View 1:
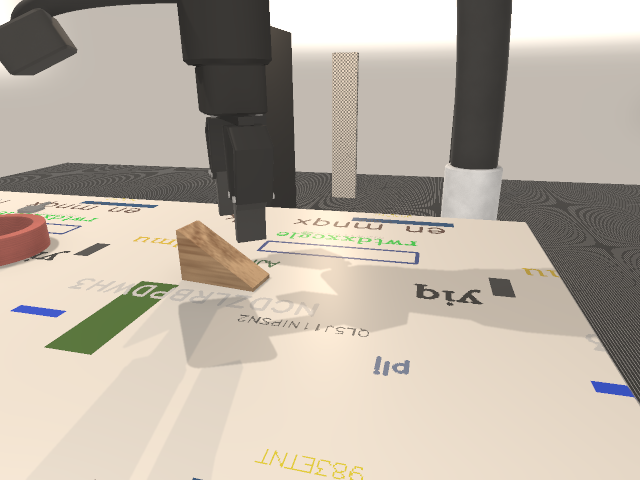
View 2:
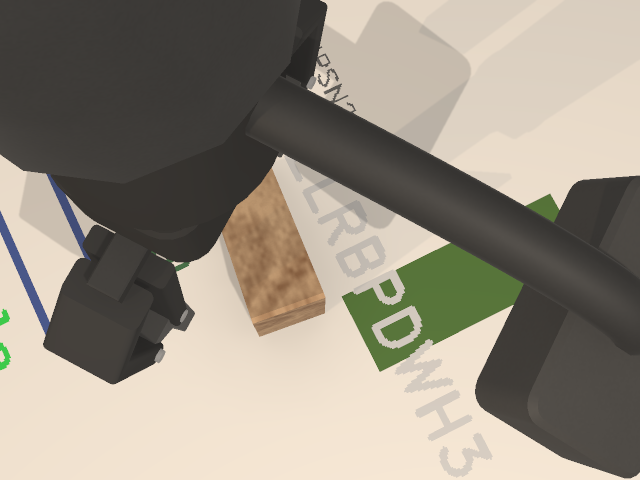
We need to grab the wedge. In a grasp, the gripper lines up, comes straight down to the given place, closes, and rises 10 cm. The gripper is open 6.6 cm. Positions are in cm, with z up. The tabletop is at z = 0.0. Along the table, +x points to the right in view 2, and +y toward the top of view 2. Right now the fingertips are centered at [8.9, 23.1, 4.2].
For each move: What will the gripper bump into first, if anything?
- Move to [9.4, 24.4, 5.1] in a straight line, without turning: Nothing
